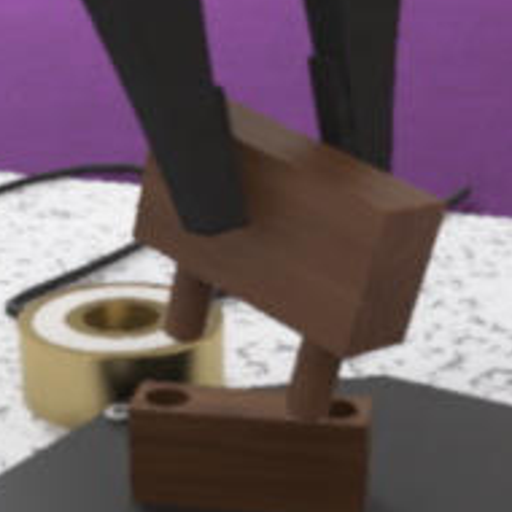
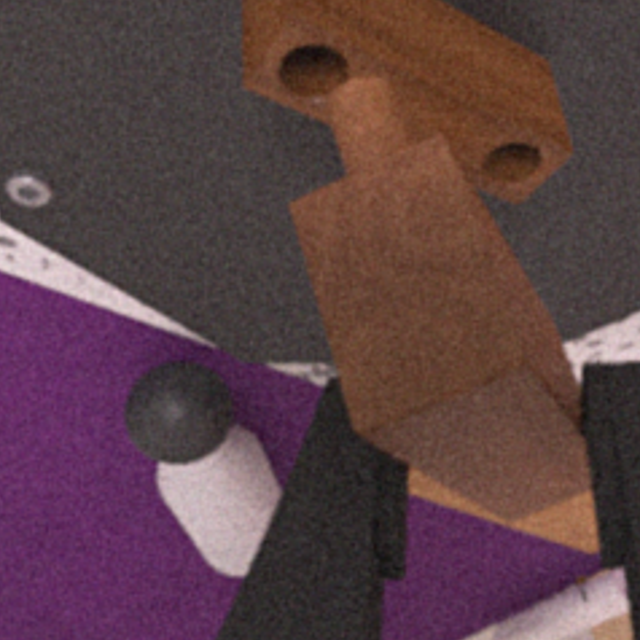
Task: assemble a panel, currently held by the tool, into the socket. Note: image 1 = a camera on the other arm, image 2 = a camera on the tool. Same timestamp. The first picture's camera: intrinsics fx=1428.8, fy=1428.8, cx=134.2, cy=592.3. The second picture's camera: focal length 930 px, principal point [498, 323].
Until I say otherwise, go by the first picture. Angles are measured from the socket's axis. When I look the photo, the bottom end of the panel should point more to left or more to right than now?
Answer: right
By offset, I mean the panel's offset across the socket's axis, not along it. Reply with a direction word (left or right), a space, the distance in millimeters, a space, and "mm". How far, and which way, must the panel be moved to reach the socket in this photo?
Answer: right 1 mm
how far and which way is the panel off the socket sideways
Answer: 1 mm left
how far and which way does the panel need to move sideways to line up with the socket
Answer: 1 mm right
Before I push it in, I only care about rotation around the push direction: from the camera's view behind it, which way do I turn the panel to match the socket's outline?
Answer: Counterclockwise
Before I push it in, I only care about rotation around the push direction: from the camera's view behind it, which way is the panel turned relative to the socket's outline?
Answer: Clockwise
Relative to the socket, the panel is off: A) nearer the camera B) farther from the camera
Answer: A
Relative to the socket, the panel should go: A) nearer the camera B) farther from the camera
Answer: B
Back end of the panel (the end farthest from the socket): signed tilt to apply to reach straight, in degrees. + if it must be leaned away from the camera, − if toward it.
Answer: 2°
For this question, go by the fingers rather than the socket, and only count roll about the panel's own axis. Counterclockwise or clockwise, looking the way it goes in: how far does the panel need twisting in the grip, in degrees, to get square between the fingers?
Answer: clockwise, 15 degrees
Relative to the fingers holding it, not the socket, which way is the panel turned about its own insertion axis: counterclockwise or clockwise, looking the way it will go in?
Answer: Counterclockwise
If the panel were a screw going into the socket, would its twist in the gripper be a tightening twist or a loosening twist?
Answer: It would be a loosening twist of 15 degrees.
